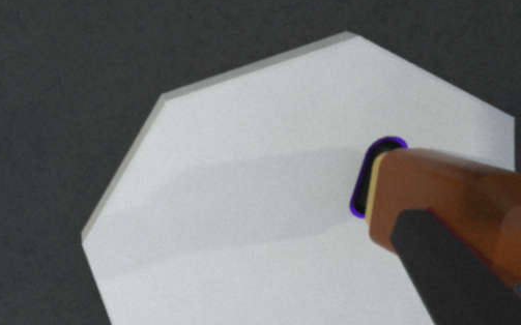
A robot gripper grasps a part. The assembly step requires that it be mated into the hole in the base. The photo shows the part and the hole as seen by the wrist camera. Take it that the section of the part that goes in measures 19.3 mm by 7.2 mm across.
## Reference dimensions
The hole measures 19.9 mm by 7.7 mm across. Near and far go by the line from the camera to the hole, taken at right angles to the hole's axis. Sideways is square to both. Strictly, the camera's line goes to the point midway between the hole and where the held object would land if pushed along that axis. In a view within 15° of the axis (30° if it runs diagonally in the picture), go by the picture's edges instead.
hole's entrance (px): [378, 178]
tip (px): [383, 190]
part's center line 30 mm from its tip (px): [480, 229]
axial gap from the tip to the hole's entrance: 4.2 mm
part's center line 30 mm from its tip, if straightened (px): [459, 252]
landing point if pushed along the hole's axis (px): [374, 183]
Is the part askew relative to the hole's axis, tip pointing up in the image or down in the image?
down
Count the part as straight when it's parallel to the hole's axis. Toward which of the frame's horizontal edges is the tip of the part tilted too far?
Toward the bottom edge
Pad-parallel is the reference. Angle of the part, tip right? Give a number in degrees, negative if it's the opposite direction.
-5.6
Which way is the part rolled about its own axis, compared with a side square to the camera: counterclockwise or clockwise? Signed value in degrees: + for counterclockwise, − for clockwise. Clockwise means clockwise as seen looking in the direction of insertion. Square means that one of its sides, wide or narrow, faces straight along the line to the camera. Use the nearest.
+23.1
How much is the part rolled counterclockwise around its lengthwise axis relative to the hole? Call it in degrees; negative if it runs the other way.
+4.2
